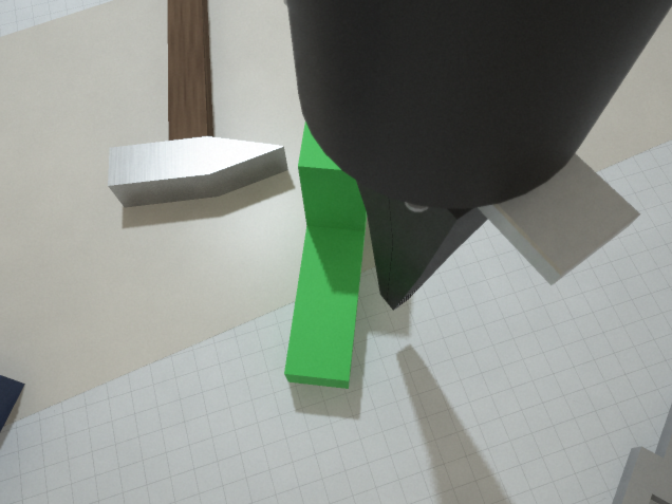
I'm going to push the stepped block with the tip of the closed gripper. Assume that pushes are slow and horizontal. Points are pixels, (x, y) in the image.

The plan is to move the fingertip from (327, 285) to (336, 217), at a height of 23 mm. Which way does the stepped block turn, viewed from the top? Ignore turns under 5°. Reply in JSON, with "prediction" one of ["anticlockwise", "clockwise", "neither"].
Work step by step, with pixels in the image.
In the image, it goes mostly up.
The center of mass is at (332, 242).
The push's line passes through the center of mass.
Pushing up, through the center of mass, slides it with almost no turn.
Answer: {"prediction": "neither"}
